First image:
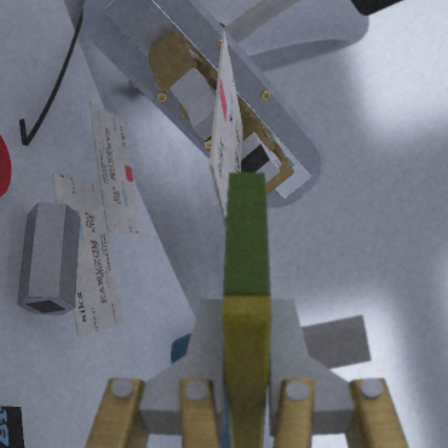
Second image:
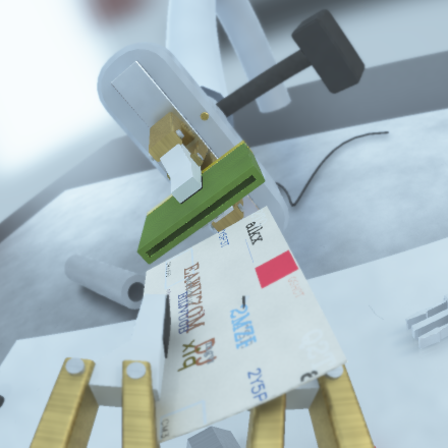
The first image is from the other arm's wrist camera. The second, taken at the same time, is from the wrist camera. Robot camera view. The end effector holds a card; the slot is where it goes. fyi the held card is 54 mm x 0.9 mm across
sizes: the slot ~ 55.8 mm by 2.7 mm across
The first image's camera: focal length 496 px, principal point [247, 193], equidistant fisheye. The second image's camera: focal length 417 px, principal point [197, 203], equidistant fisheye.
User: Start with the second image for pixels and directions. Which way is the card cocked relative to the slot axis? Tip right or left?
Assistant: left
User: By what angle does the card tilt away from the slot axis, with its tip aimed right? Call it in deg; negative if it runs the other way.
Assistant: -3
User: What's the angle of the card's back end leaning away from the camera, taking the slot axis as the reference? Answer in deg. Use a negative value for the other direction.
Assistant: -2
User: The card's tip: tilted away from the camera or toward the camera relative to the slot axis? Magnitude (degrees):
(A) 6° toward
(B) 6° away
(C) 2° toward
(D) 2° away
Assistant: D
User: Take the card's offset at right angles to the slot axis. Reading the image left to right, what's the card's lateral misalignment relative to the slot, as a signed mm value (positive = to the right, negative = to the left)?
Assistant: +2.5 mm
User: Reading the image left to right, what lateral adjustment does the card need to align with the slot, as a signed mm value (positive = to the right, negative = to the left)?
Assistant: -2.5 mm
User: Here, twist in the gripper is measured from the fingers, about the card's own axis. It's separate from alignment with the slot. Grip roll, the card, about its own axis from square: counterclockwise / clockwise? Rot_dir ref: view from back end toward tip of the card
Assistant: counterclockwise
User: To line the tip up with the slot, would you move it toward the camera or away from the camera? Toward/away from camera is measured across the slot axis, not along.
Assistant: toward
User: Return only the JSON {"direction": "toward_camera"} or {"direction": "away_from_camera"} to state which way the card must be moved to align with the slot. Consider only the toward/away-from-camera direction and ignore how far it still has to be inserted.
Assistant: {"direction": "toward_camera"}
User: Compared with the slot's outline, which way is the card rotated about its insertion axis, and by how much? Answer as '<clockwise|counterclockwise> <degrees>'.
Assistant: clockwise 8
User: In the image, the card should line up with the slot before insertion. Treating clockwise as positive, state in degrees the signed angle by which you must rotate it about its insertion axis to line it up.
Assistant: -8°
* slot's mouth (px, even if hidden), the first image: [247, 266]
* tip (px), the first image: [229, 239]
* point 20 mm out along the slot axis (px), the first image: [247, 217]
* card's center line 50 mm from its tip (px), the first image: [232, 138]
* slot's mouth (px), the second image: [198, 217]
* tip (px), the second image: [205, 240]
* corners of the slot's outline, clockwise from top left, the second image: [145, 252], [252, 175], [256, 180], [149, 257]
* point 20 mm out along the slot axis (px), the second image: [198, 241]
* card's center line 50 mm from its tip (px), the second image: [216, 318]
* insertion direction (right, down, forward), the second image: [0.00, -0.39, 0.92]
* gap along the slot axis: 11.2 mm
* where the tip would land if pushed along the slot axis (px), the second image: [205, 227]
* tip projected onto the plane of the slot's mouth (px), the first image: [228, 268]
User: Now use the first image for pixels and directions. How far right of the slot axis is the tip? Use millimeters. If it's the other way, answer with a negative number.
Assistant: -5.0
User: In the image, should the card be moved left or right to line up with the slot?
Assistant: Right
